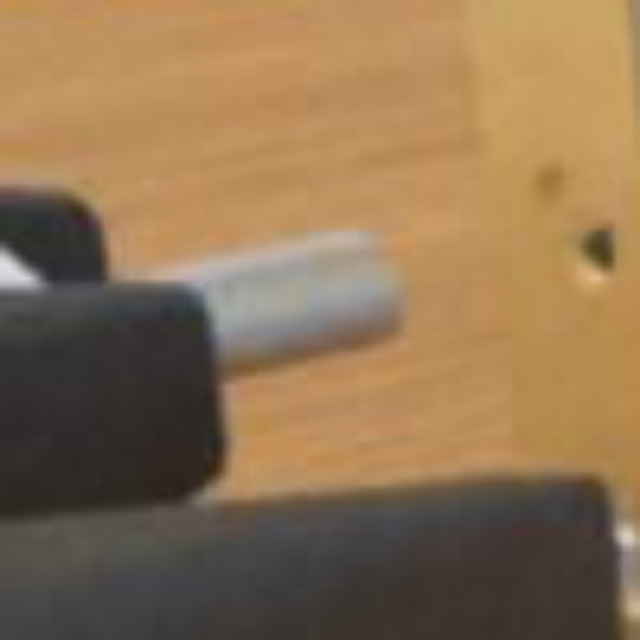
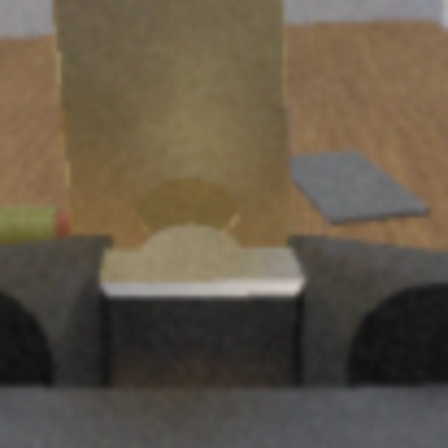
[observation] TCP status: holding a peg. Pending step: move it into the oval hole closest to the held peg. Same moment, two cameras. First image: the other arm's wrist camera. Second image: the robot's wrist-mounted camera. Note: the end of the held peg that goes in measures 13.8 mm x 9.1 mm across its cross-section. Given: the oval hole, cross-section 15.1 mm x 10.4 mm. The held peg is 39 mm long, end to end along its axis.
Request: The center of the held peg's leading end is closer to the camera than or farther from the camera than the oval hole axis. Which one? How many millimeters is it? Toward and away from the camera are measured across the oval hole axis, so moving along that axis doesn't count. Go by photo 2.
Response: 0.8 mm farther
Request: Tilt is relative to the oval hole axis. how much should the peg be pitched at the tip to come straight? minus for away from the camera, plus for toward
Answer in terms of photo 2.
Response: +2°
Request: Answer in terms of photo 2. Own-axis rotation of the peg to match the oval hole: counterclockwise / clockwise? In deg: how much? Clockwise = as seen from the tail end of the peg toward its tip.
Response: 3 deg counterclockwise
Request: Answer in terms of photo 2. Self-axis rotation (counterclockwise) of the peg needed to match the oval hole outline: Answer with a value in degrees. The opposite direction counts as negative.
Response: 3
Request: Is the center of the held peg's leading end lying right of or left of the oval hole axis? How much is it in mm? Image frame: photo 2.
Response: 0.6 mm right
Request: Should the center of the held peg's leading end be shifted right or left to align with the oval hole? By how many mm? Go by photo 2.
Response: 0.6 mm left
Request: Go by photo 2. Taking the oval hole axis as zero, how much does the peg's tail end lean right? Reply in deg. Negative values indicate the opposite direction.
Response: 2
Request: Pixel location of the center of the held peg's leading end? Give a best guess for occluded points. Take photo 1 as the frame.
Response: (366,286)
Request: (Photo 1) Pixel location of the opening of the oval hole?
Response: (573,223)
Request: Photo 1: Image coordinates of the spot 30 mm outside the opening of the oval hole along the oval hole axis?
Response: (222,309)
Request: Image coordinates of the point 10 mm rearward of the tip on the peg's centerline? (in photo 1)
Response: (246,314)
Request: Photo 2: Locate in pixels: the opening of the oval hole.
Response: (187,211)
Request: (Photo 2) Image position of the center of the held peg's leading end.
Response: (190,258)
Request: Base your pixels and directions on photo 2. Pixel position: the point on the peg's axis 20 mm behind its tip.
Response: (195,310)
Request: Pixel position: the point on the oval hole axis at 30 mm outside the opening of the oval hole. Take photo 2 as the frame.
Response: (185,282)
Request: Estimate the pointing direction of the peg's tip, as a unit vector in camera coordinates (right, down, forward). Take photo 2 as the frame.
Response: [-0.04, -0.17, 0.99]
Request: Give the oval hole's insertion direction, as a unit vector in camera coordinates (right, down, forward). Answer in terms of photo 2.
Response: [0.00, -0.20, 0.98]
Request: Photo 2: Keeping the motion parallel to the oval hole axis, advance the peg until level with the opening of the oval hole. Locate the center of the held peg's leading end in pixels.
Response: (191,217)
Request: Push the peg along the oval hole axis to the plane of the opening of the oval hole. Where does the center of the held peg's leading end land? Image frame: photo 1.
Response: (577,234)
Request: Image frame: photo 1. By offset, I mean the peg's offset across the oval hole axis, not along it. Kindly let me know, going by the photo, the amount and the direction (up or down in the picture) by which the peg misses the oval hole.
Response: Down, 1.0 mm
